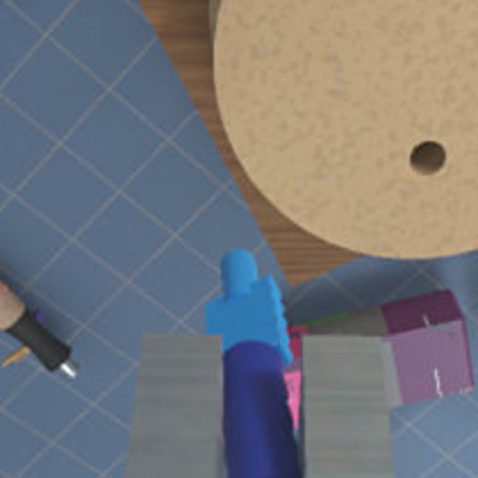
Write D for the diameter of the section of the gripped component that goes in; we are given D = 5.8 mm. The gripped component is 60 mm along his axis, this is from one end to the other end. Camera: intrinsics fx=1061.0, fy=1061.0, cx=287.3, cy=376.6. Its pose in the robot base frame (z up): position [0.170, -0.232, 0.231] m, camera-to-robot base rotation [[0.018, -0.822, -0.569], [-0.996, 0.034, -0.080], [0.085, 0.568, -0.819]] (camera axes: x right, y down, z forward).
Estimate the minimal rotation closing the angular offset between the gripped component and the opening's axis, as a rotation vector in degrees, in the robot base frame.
[-1, -1, 0]
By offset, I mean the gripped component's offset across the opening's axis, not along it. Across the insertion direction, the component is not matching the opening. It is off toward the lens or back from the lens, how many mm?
Back from the lens, 3.3 mm.
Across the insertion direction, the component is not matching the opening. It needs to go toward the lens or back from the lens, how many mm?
Toward the lens, 3.3 mm.
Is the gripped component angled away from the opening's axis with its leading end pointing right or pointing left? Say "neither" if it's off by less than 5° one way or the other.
neither
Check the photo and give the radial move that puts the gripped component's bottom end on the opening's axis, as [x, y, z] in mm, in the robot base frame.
[12.9, -32.2, 0.0]
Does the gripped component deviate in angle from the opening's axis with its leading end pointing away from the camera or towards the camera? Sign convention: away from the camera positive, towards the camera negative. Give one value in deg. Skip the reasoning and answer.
1
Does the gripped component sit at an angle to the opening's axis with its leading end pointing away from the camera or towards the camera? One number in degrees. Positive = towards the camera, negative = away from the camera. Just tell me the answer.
-1
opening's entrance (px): (427, 158)
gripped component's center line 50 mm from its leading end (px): (261, 453)
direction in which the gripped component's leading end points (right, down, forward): [-0.10, -0.55, 0.83]
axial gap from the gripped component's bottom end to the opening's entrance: 11.3 mm
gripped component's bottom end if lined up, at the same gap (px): (441, 186)
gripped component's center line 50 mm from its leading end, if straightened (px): (256, 459)
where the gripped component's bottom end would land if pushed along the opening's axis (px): (234, 232)
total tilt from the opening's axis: 1°
